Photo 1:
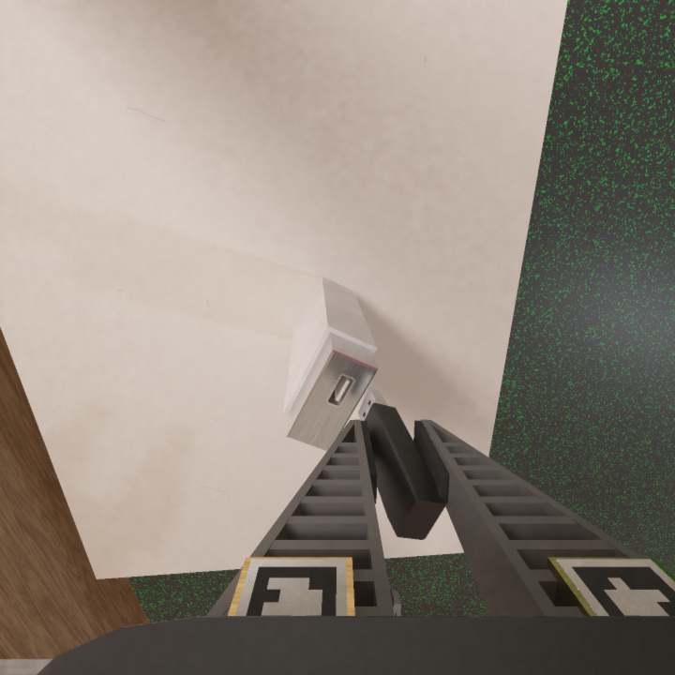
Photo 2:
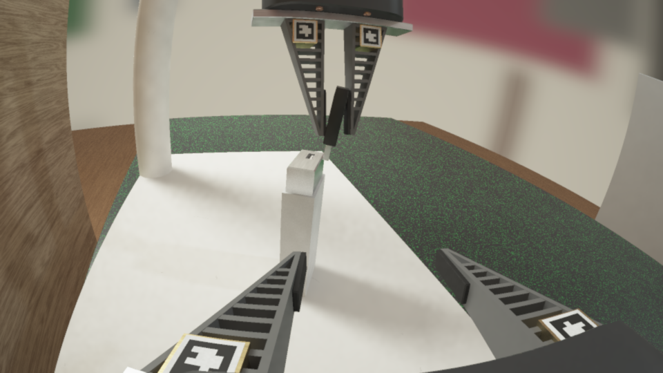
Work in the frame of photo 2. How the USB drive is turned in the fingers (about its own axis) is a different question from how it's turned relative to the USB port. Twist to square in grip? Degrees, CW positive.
-21°
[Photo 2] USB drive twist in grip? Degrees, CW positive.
+21°
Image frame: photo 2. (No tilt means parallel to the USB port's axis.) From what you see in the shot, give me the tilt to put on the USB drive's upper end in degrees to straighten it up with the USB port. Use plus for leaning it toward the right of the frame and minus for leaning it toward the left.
-6°
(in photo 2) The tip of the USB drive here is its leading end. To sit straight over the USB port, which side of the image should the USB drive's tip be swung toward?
Right
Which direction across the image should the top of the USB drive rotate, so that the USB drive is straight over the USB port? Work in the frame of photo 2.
Left
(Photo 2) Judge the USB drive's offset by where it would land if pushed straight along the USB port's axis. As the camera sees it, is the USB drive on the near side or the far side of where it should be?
the near side
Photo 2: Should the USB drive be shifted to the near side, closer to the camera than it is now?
No
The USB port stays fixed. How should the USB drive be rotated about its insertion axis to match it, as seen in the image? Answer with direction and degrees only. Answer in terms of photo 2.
clockwise 6 degrees
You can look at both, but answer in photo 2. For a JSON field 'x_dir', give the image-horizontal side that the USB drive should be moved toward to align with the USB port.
left
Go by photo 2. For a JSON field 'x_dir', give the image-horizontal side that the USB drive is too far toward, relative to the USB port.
right
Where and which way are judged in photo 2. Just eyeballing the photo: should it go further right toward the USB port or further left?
It should go further left.
